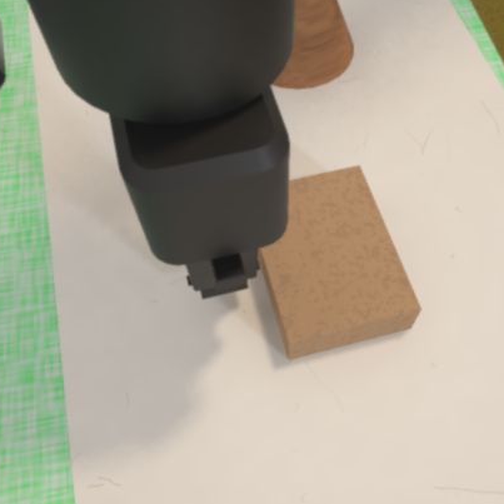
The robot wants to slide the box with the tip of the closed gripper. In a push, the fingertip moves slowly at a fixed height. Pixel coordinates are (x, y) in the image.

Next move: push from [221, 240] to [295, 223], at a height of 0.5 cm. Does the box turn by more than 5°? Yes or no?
Yes
